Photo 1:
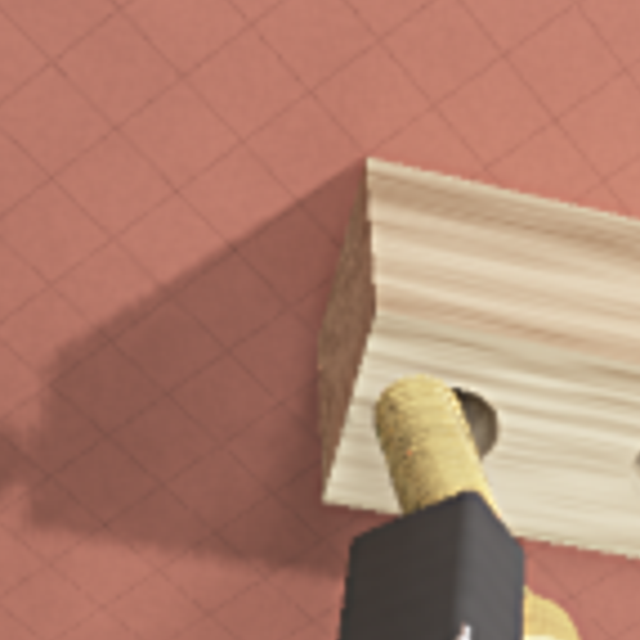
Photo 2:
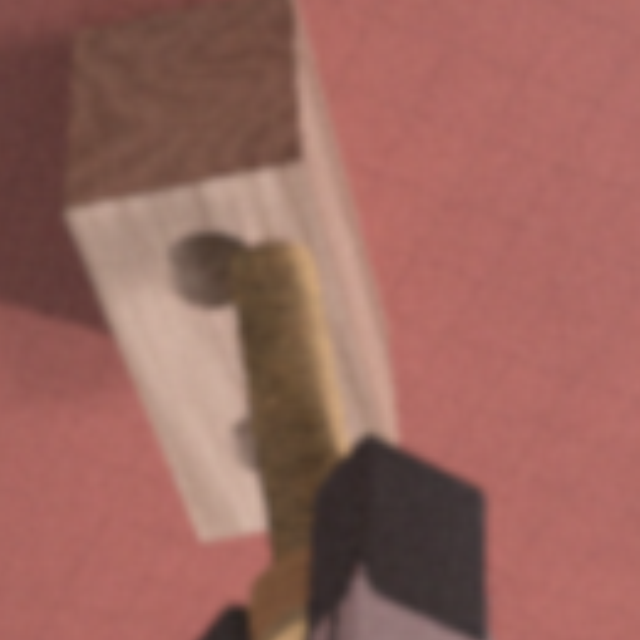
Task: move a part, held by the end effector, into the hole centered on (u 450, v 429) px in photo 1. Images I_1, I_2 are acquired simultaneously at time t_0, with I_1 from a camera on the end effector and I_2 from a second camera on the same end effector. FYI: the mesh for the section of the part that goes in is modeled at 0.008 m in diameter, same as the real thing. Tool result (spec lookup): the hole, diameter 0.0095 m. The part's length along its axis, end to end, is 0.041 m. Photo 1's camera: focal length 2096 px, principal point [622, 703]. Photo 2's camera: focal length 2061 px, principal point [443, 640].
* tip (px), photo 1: [415, 410]
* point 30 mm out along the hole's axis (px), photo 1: [473, 634]
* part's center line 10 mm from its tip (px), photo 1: [436, 473]
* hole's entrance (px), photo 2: [211, 271]
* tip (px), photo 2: [271, 268]
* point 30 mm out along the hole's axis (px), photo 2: [214, 501]
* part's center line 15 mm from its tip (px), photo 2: [292, 396]
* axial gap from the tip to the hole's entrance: 8.4 mm
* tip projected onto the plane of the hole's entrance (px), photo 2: [268, 208]
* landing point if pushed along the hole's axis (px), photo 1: [410, 358]

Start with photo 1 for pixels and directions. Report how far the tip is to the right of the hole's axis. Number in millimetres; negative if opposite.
-3.1

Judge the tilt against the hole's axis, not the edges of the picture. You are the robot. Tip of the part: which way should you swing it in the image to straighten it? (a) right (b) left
a

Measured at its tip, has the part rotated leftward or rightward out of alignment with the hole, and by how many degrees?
Leftward, 8.0°

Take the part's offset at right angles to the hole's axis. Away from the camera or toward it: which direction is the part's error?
Toward the camera.

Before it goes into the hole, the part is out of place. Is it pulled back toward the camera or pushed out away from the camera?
Pulled back

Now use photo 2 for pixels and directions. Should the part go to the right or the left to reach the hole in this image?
The left
